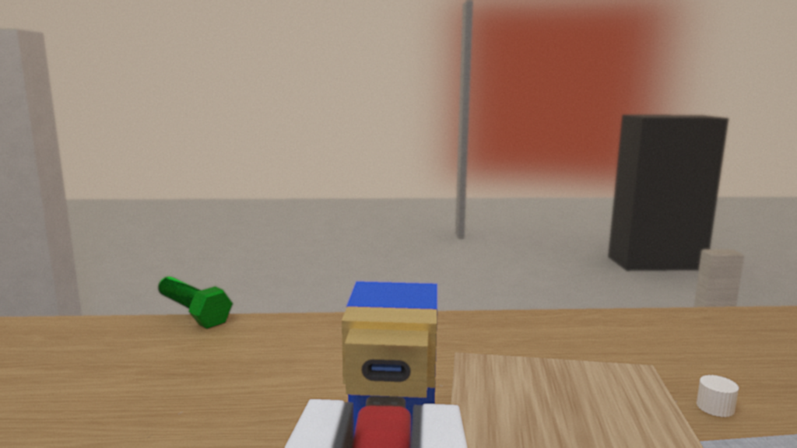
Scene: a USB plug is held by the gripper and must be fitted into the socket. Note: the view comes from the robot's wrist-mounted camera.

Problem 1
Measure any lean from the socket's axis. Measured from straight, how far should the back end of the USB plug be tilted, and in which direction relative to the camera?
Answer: 5°, away from the camera
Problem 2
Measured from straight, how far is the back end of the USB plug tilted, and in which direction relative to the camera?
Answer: 5°, toward the camera
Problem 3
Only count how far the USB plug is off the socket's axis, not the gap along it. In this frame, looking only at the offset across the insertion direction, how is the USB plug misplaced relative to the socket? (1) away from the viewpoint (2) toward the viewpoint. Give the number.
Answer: 1
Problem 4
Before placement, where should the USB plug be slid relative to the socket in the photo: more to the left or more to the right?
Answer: It should be slid more to the left.
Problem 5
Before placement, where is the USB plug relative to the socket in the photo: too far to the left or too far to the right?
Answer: It's too far to the right.
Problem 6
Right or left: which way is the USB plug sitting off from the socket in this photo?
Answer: right
